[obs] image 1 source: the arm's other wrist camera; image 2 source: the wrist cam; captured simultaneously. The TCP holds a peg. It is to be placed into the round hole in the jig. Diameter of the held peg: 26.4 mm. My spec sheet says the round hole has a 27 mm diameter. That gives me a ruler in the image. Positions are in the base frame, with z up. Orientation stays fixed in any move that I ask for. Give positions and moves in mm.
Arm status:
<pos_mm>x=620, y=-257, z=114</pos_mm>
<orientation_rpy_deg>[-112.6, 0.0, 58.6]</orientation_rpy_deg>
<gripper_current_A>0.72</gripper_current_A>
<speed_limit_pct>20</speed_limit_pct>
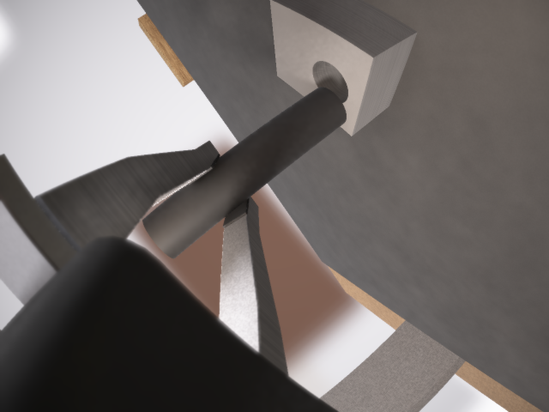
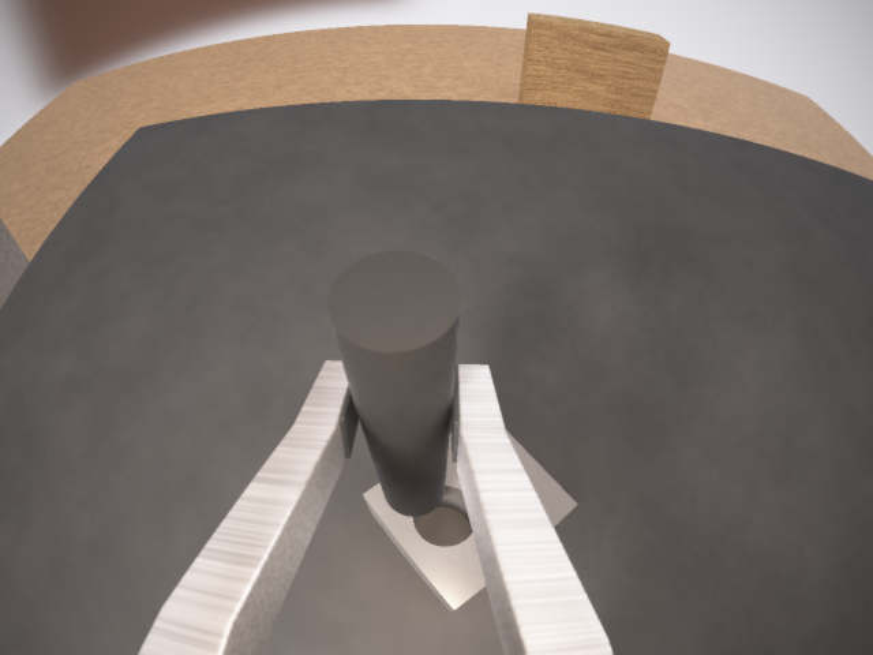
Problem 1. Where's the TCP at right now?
x=620, y=-257, z=114
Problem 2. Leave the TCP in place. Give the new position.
x=620, y=-257, z=114
